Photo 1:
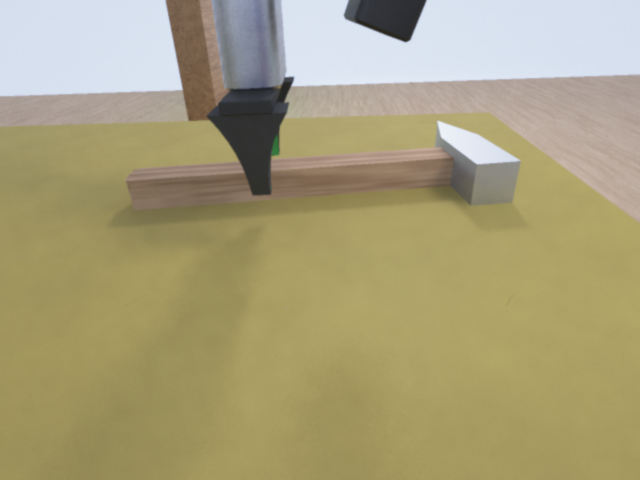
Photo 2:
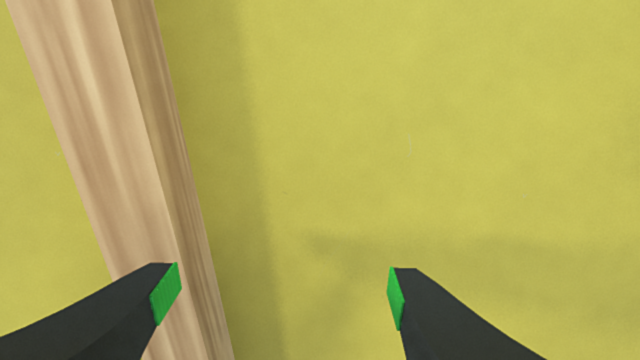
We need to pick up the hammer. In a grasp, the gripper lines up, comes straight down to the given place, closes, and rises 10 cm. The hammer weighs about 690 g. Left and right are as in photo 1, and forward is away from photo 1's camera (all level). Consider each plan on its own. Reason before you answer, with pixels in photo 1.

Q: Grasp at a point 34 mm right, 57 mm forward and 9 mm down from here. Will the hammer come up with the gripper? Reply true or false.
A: Open fingertips: [322, 143] and [324, 169]
Their height above the table: 25 mm
Way in: clear.
Between the pads: nothing. They close 3 mm short of it.
Answer: false

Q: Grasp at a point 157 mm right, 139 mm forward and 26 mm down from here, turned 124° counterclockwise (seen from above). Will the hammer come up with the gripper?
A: Open fingertips: [433, 146] and [477, 134]
Their height above the table: 9 mm
Way in: a finger hits the hammer at [438, 124].
Answer: No
